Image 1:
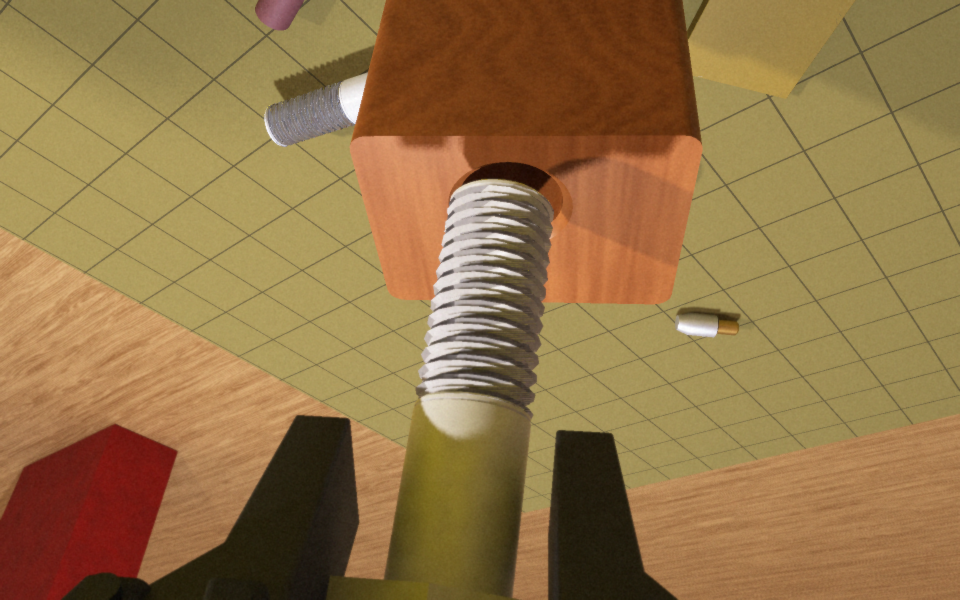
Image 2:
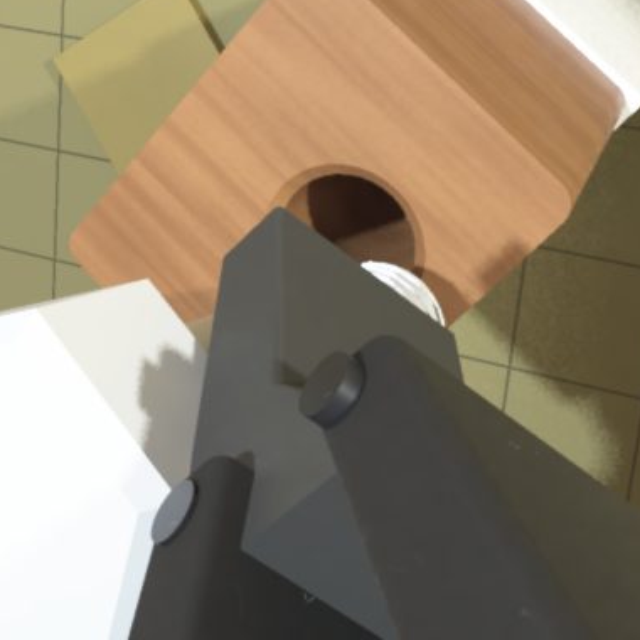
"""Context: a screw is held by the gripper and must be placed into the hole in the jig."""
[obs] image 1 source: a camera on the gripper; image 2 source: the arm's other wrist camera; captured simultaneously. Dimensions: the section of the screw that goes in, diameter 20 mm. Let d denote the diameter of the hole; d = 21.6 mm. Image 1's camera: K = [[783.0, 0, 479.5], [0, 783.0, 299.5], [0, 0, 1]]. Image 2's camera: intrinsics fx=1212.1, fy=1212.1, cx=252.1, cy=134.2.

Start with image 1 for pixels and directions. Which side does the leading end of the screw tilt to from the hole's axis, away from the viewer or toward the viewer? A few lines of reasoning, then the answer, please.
If it were straight, the screw would be seen about 47° from end-on
It's seen about 58° from end-on
Its back end leans 58 - 47 = 11° away from the viewer, so its leading end points toward the viewer
Final answer: toward

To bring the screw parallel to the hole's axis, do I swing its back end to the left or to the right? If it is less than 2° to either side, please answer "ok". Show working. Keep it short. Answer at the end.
Leading end at (501, 206)
50 mm back along its center line: (463, 475)
If it were straight, that would be at (482, 456)
The difference has a component of 18.0 px to the left
At about 6.54 px/mm, that's 18.0 / 6.54 = 2.8 mm
Its back end leans asin(2.8 / 50) = 3° that way, so its leading end points to the right
Final answer: right

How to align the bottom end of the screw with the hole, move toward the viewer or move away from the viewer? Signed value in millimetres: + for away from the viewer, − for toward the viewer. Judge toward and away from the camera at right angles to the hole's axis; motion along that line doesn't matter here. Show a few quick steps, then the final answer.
Image 1: leading end at (501, 206), hole at (510, 207)
Image 2: leading end at (381, 330), hole at (341, 246)
Let g be the gap along the axis, d the offset away from image 1's camera, and s the offset to the right in image 1
s ≈ -1.7 mm
In image 1 it looks 0.0 mm out along the axis: 0.73 g + 0.68 d = 0.0
In image 2 it looks 12.1 mm across the axis (down is positive): -1.0 d - 0.07 s = 12.1
Solving: g = 11.2 mm, d = -12.0 mm
Final answer: +12.0
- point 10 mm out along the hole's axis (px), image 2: (319, 268)
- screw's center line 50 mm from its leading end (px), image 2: (203, 417)
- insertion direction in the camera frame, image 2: [0.38, -0.22, 0.90]
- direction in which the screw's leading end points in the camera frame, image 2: [0.46, -0.04, 0.89]
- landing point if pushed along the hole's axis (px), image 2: (402, 302)
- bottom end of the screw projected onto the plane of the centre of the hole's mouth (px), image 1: (504, 164)
